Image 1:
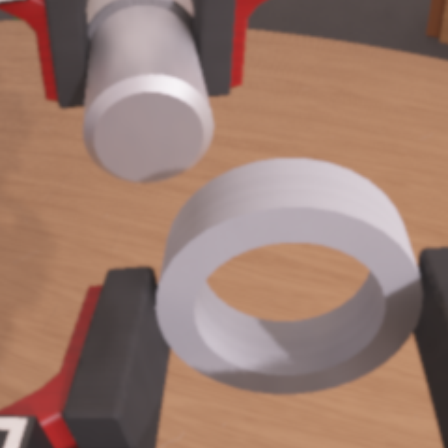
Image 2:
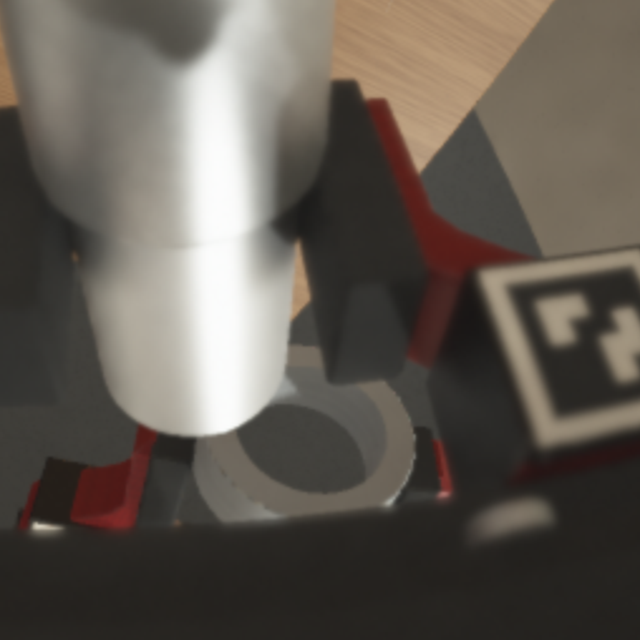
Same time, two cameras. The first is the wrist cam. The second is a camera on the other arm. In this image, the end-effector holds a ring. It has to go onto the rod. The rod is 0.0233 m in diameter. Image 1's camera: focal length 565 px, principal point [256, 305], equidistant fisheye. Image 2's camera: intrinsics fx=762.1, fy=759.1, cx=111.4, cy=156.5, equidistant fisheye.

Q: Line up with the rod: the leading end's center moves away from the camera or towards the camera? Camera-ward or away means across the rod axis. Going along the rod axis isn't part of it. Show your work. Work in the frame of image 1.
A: Image 1: leading end at [286, 262], rod at [148, 138]
Image 2: leading end at [312, 426], rod at [194, 363]
Let g be the gap along the axis, d the offset away from image 1's camera, and s the offset to the right in image 1
s ≈ 17.4 mm
In image 1 it looks 19.8 mm out along the axis: 0.56 g + 0.82 d - 0.13 s = 19.8
In image 2 it looks 12.0 mm out along the axis: 0.55 g - 0.82 d + 0.15 s = 12.0
Solving: g = 28.3 mm, d = 7.6 mm
Final answer: towards

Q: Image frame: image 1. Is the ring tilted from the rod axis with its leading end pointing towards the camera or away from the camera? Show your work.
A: If it were straight, the ring would be seen about 50° from end-on
It's seen about 41° from end-on
Its rear end leans 50 - 41 = 9° towards the camera, so its leading end points away from the camera
Final answer: away

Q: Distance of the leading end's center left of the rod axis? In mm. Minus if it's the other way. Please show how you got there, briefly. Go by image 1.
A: Leading end at [286, 262], rod at [148, 138]
Gap along the axis ≈ 28.1 mm
Pushed straight on, it lands at [251, 151]
Its miss has a component of 98.0 px right
Scale that way ≈ 5.62 px/mm
Offset = 98.0 / 5.62 = 17.4 mm
Final answer: -17.4

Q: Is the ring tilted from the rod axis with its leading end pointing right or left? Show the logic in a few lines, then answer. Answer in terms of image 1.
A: Leading end at [286, 262]
10 mm back along its center line: [290, 310]
If it were straight, that would be at [303, 314]
The difference has a component of 12.7 px left
At about 7.25 px/mm, that's 12.7 / 7.25 = 1.8 mm
Its rear end leans asin(1.8 / 10) = 10° that way, so its leading end points right
Final answer: right
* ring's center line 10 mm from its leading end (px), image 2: [296, 458]
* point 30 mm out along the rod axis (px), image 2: [200, 464]
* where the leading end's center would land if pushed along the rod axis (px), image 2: [330, 325]
